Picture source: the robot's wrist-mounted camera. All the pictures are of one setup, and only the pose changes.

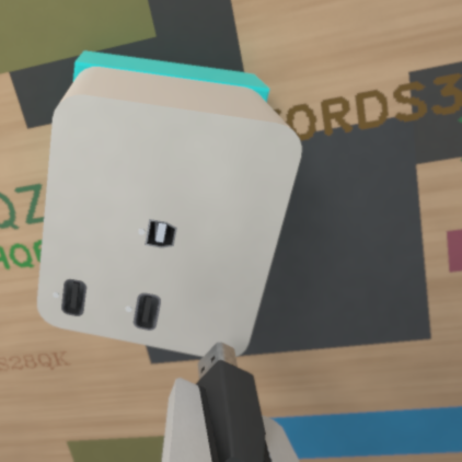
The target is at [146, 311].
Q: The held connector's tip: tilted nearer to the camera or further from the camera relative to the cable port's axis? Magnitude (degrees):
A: nearer, 6°

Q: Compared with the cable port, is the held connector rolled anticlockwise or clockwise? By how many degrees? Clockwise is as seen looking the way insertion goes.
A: clockwise, 18°

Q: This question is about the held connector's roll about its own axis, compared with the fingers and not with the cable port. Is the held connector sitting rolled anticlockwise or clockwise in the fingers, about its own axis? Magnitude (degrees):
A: clockwise, 7°
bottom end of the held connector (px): [215, 356]

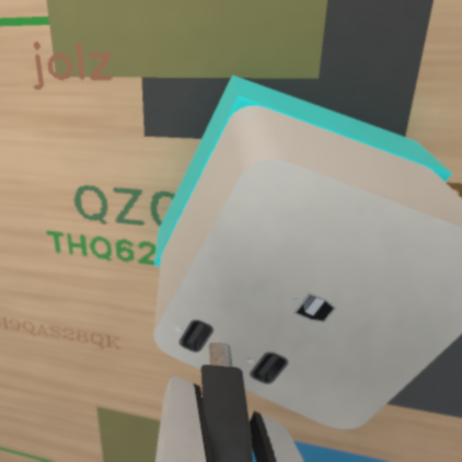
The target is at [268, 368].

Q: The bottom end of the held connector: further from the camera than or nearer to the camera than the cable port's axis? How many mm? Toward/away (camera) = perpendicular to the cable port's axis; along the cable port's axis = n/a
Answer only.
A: nearer, 20.0 mm

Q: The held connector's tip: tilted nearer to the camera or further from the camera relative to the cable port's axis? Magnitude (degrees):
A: nearer, 7°

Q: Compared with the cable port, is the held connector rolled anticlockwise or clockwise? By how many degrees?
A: anticlockwise, 27°

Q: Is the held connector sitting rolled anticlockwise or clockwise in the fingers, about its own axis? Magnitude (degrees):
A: anticlockwise, 27°
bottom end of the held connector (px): [220, 355]

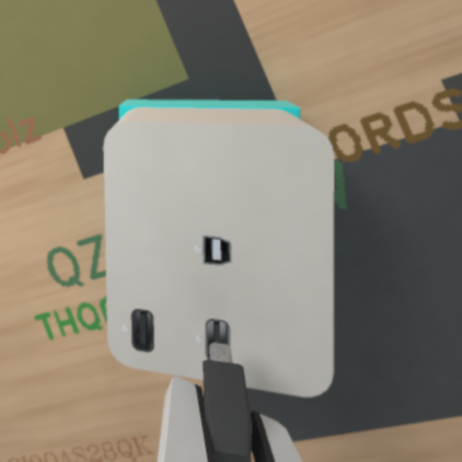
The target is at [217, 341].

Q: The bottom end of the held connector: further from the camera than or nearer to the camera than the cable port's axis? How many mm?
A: nearer, 4.9 mm

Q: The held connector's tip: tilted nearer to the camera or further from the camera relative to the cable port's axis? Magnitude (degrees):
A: nearer, 14°

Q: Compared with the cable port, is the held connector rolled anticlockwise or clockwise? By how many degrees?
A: anticlockwise, 2°

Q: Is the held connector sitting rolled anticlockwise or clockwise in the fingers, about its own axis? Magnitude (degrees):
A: anticlockwise, 23°
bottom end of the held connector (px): [220, 360]

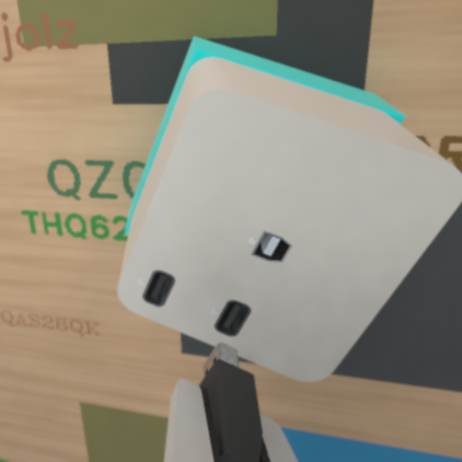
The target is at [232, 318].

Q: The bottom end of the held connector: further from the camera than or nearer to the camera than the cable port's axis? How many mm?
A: further, 0.5 mm

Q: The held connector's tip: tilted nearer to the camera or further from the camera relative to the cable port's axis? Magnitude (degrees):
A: nearer, 2°

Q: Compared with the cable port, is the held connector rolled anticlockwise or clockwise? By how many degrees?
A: clockwise, 2°

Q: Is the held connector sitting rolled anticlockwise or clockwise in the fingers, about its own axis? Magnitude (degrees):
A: 0°
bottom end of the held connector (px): [219, 358]

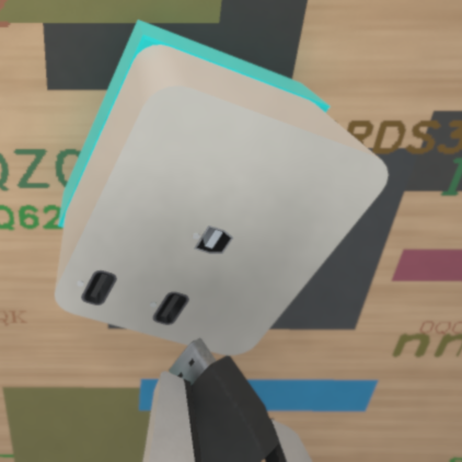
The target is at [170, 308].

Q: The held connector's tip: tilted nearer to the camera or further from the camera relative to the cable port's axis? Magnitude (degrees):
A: nearer, 19°

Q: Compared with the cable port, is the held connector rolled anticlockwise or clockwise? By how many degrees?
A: clockwise, 9°

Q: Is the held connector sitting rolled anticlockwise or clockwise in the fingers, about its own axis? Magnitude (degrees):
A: clockwise, 15°
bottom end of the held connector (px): [184, 353]

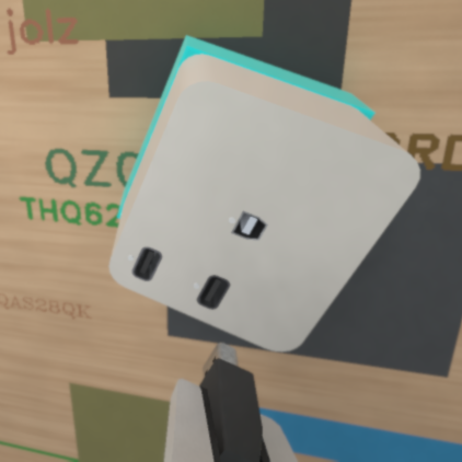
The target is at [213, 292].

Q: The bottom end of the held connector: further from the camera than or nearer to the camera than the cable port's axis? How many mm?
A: 0.0 mm

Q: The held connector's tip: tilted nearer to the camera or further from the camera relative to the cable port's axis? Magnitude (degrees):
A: 0°

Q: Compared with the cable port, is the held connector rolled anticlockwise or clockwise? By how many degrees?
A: 0°

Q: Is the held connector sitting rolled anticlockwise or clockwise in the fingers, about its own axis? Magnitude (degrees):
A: 0°
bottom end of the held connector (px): [219, 359]
